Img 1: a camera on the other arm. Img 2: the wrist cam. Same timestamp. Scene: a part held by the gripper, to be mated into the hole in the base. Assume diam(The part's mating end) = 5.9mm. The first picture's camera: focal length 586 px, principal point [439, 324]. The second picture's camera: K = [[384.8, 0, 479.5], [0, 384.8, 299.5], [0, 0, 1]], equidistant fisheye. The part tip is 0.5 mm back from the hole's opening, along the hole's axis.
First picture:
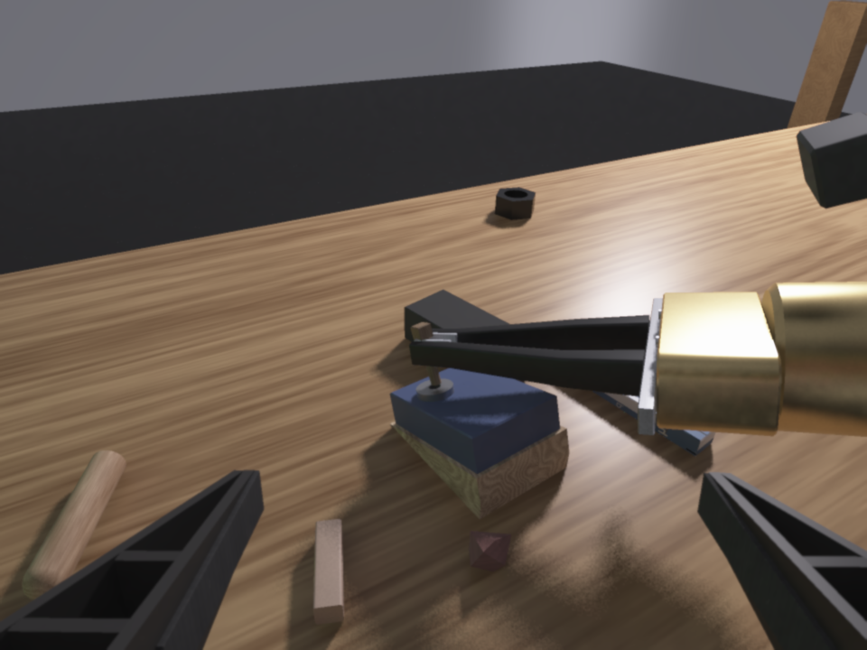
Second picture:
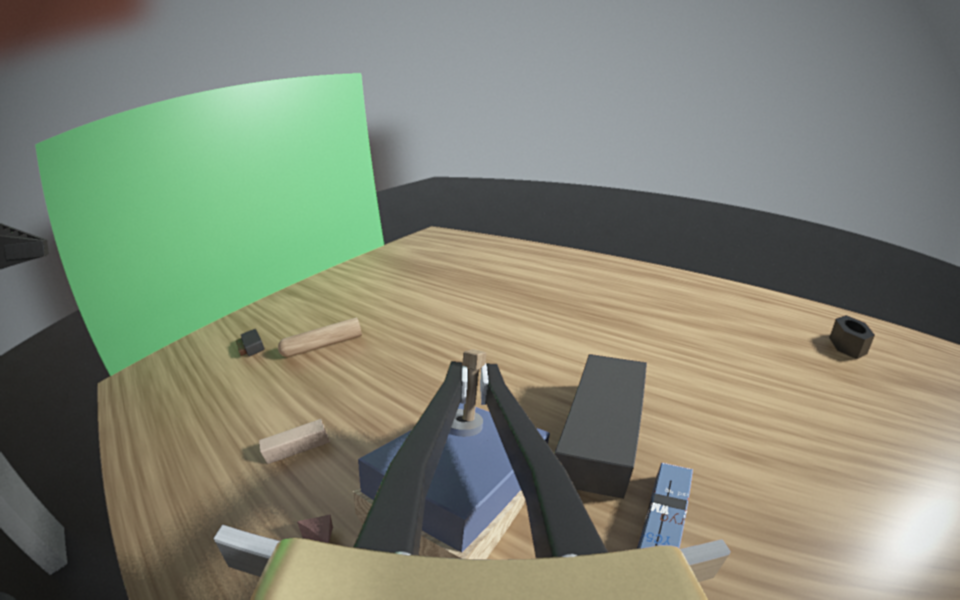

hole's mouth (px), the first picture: [434, 386]
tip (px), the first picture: [436, 383]
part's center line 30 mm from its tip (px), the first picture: [422, 333]
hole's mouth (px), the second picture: [462, 418]
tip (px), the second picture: [468, 418]
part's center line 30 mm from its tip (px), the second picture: [474, 361]
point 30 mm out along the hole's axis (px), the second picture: [466, 363]
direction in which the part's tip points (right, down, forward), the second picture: [-0.10, 0.99, 0.09]
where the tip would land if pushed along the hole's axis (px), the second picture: [468, 419]
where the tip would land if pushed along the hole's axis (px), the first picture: [436, 384]
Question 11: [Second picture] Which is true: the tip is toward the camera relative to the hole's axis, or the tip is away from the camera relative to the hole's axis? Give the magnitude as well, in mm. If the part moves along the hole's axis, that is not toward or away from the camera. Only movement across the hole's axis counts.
away, 0.2 mm
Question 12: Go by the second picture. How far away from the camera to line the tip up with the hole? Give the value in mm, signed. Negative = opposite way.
-0.2
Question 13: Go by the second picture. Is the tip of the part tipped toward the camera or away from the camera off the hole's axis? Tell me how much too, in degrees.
toward, 6°
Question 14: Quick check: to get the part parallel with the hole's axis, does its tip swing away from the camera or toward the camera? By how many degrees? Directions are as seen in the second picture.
away, 6°
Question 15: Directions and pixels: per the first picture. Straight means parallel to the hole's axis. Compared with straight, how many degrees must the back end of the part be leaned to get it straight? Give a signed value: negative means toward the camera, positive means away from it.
-4°
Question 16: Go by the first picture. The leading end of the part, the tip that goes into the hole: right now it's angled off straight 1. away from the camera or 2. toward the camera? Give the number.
2
